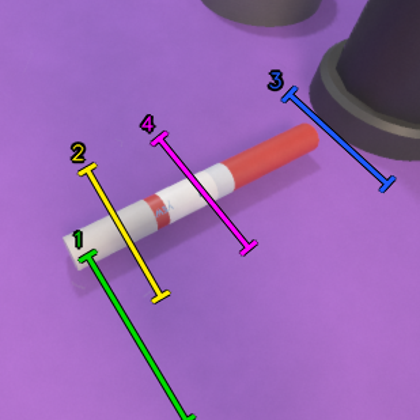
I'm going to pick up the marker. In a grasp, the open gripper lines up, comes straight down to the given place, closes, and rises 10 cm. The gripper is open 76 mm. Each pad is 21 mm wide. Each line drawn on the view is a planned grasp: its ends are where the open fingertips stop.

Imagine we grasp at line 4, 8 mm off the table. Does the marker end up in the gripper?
Yes
